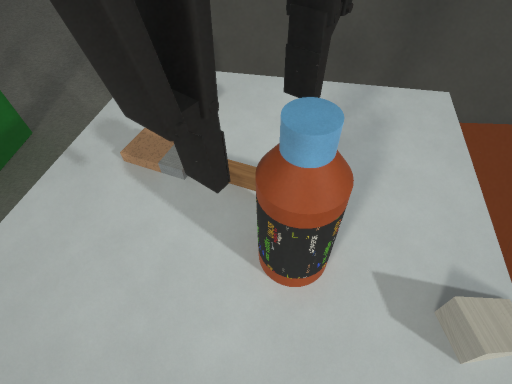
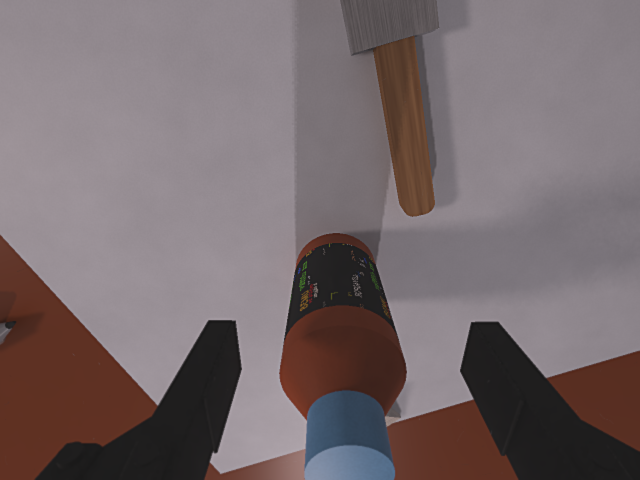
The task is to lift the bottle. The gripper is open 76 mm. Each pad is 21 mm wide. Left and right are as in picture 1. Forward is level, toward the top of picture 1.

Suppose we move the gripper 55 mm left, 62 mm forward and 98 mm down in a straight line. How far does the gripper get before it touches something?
All the way
